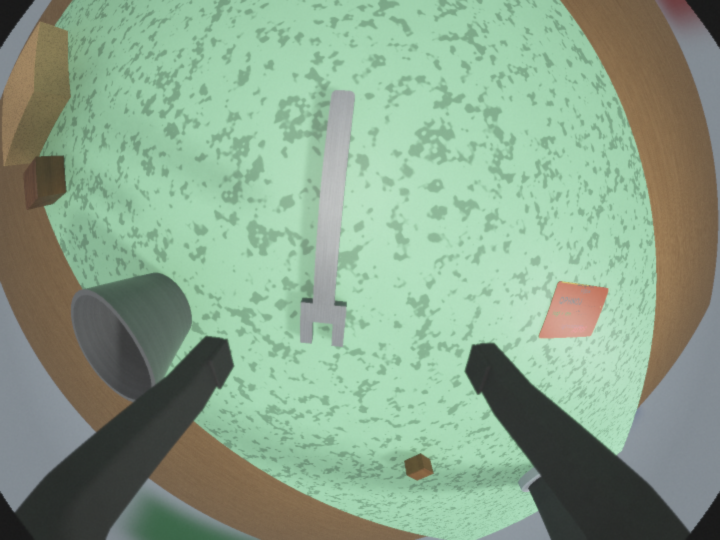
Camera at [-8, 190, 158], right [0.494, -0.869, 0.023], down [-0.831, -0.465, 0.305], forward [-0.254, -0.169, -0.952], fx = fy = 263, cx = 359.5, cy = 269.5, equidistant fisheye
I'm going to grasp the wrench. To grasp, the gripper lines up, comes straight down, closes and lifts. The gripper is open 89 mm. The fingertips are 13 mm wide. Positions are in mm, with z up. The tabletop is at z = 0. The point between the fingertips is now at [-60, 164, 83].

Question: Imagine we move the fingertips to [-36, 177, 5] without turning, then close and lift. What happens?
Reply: It's held firmly, and lifts cleanly.

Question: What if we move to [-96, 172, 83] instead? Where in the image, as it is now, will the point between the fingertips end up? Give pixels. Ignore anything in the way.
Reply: [291, 410]

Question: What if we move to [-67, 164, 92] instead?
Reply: [338, 391]

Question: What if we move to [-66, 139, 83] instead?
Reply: [397, 394]

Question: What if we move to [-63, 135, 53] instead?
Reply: [399, 350]

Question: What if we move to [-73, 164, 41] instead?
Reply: [338, 328]

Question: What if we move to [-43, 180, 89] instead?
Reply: [328, 313]

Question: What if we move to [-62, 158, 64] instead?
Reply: [358, 343]

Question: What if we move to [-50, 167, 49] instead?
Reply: [354, 296]
